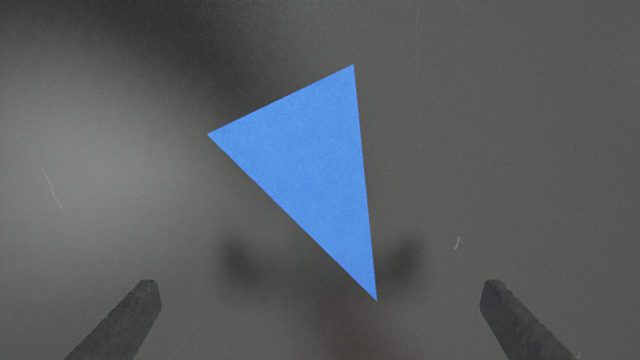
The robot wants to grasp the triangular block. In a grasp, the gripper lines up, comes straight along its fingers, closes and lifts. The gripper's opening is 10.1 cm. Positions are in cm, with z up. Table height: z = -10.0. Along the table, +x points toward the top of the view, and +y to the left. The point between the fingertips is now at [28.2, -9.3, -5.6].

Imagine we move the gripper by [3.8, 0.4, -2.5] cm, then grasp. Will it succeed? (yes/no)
no

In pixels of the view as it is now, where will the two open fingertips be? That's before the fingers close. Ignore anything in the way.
[179, 174] and [442, 174]

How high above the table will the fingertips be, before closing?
1.9 cm

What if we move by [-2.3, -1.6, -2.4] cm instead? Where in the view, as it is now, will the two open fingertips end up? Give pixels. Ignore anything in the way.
[228, 336] and [494, 336]

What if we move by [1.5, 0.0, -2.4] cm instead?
[188, 234] and [452, 234]

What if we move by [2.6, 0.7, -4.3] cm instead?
[189, 204] and [421, 204]

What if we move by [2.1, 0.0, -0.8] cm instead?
[170, 224] and [470, 224]

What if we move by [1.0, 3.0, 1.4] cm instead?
[26, 271] and [393, 271]

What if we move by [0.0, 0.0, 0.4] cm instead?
[153, 297] and [487, 298]
